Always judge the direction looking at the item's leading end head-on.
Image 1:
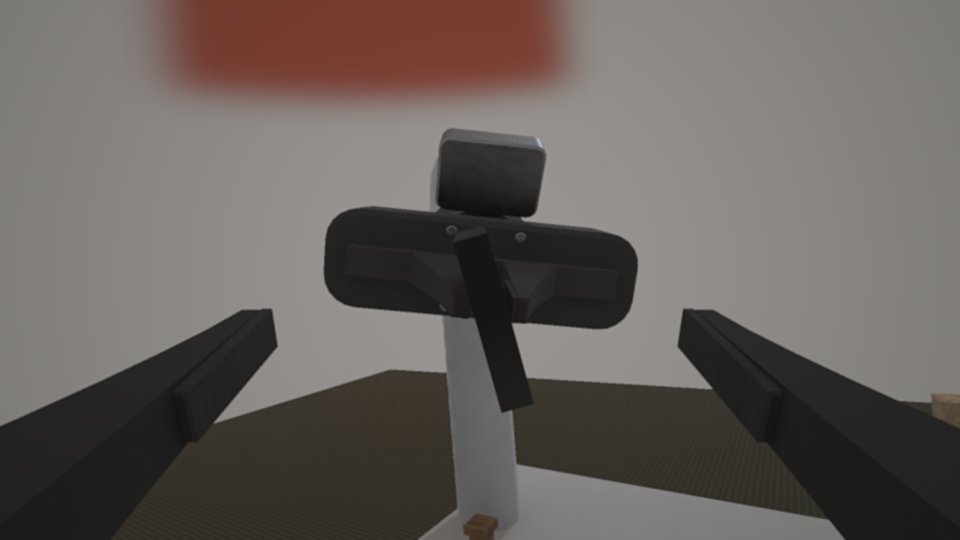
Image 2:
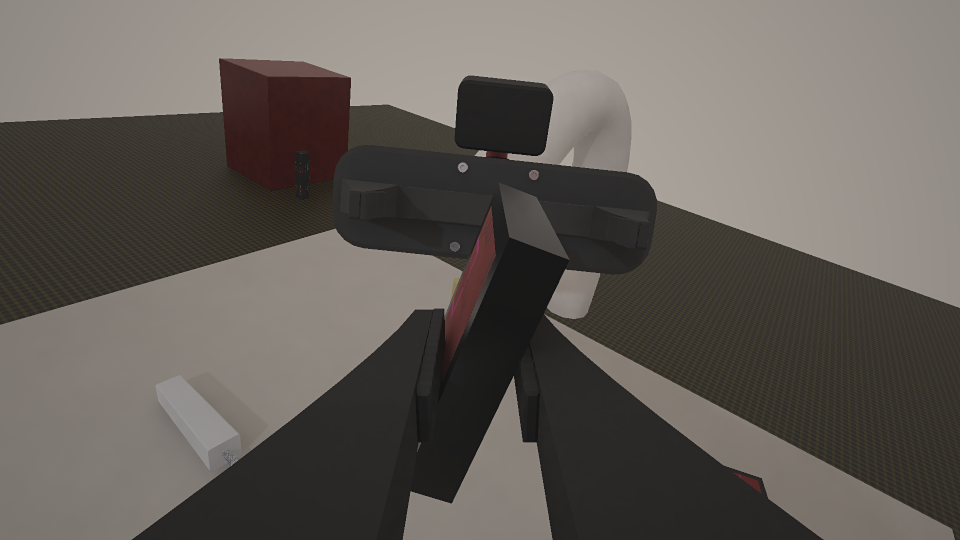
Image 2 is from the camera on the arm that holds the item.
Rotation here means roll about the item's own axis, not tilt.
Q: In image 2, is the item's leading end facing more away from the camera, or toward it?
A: away
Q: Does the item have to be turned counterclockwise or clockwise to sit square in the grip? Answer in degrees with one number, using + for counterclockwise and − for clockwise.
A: -21
